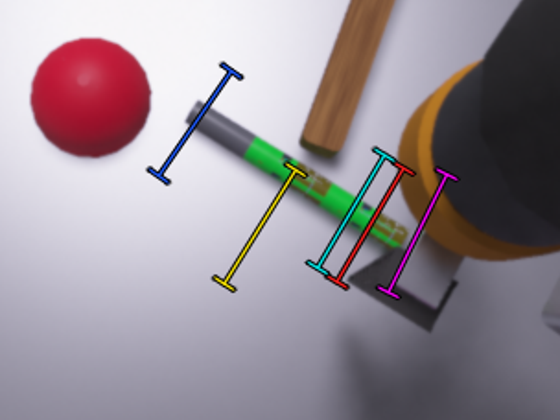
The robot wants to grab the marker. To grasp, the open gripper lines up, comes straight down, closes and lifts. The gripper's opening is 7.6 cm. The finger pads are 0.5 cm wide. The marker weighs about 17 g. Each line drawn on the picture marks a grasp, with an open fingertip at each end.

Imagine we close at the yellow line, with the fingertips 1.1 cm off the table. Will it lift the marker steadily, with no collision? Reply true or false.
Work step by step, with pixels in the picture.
Open fingertips: (224, 283) and (295, 170)
Way in: a finger hits the marker at (300, 170).
Answer: false
